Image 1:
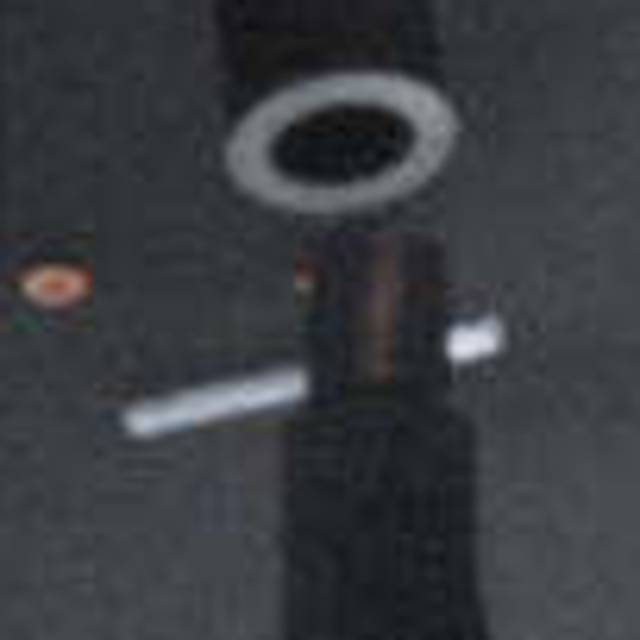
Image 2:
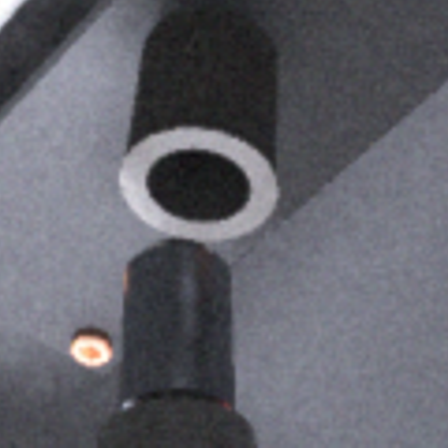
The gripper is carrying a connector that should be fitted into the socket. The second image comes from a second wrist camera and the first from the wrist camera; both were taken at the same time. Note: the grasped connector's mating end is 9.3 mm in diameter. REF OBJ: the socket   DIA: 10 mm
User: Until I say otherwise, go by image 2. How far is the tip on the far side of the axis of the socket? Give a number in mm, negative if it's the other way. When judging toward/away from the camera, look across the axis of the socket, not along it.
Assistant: -0.4

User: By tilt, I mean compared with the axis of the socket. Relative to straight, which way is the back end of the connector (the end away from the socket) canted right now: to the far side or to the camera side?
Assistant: Far side

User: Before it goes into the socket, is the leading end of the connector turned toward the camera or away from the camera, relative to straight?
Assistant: toward

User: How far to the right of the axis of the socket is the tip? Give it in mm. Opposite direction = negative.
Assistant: -1.2

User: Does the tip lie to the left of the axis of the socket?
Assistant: yes

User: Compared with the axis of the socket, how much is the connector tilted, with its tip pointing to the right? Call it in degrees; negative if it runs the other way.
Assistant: -5.7

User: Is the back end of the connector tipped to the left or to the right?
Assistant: right
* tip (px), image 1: (376, 247)
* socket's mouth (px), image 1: (341, 145)
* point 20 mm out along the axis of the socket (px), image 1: (381, 419)
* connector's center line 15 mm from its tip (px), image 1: (378, 455)
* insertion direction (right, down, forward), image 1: [-0.12, -0.95, 0.30]
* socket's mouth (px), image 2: (198, 186)
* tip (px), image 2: (177, 259)
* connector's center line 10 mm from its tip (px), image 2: (177, 383)
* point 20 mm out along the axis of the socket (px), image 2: (177, 410)
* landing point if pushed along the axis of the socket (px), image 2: (186, 181)
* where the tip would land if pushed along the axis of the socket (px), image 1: (361, 143)
